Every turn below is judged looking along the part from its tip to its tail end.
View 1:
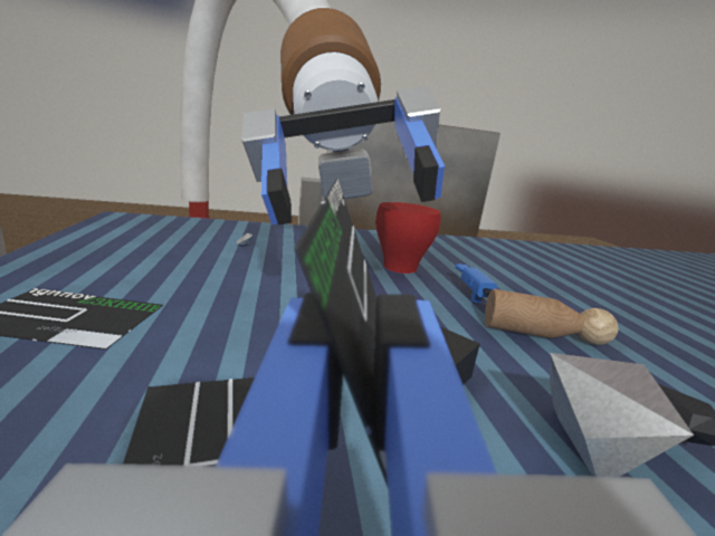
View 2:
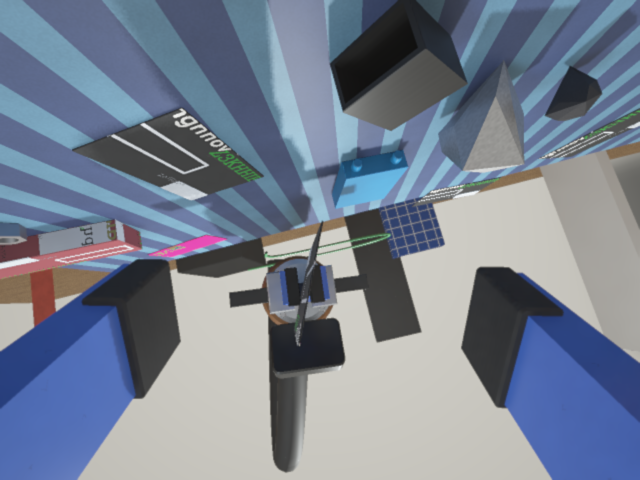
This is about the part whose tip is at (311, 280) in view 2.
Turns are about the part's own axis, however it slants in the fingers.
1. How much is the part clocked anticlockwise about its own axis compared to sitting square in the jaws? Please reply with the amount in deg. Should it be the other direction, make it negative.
-19
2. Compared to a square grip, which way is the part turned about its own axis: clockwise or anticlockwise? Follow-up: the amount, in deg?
19 degrees clockwise
